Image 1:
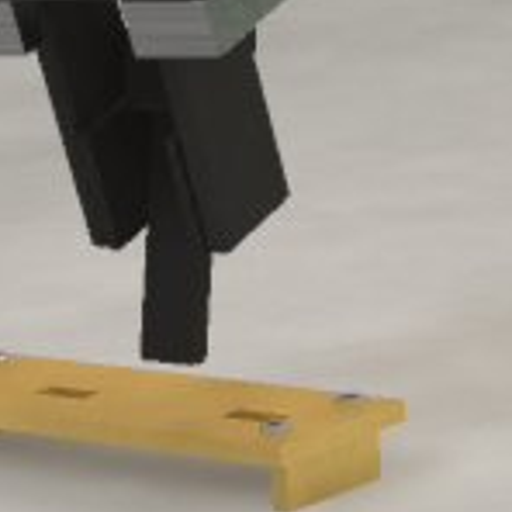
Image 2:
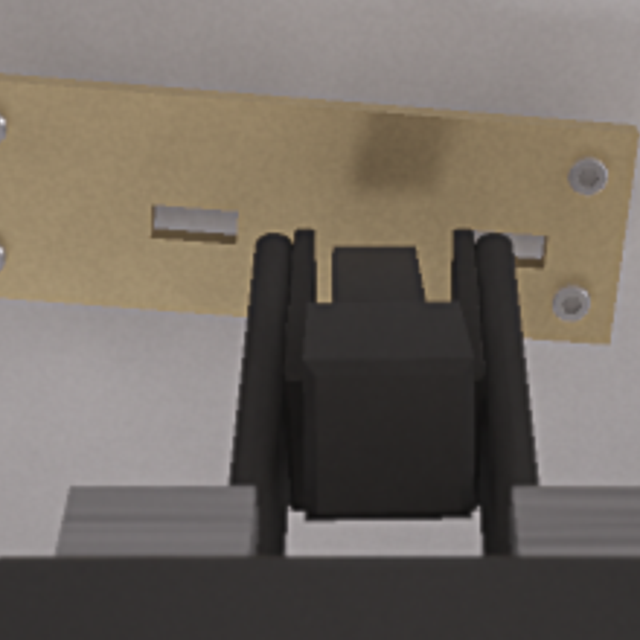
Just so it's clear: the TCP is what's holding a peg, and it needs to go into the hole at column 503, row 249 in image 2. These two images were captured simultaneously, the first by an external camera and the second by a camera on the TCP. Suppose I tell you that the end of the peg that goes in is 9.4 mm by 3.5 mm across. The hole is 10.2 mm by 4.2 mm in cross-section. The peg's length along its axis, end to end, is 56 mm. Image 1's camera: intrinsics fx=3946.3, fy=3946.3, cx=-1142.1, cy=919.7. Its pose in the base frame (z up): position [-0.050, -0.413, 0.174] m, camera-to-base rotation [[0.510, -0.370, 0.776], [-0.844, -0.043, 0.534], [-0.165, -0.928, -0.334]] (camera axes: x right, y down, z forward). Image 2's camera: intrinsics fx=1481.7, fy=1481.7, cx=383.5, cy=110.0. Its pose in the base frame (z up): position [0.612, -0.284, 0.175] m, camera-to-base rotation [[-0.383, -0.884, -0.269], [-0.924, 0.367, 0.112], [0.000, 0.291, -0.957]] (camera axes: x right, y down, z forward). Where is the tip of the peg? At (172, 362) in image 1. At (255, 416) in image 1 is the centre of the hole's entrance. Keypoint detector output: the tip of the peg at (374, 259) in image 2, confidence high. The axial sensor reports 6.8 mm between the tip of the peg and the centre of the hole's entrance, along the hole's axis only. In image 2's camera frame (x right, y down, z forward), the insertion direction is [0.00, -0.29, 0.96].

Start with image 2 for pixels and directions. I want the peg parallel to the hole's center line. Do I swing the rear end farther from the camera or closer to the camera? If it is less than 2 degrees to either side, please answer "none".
farther
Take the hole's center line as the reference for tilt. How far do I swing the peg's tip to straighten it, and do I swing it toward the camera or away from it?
7.6°, toward the camera
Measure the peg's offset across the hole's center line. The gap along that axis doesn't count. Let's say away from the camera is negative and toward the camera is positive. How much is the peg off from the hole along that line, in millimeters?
+3.1 mm
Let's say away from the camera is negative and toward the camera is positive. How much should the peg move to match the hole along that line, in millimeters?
-3.1 mm
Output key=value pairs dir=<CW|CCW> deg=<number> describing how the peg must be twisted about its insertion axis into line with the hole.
dir=CW deg=4.9
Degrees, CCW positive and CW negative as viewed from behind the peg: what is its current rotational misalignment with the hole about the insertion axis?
4.9°
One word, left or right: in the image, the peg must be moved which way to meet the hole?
right
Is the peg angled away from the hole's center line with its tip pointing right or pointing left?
left
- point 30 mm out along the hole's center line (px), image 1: (246, 218)
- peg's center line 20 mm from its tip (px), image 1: (180, 230)
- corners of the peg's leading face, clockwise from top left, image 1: (144, 360), (154, 358), (201, 364), (191, 366)
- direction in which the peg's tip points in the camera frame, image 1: [0.04, 0.96, 0.28]
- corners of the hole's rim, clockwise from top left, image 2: (463, 229), (548, 236), (544, 269), (459, 262)
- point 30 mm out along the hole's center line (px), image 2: (527, 364)
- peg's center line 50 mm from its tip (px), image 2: (387, 419)
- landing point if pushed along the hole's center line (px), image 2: (374, 237)
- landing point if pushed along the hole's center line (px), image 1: (175, 405)
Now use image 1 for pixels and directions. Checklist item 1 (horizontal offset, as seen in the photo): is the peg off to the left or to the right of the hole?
Left
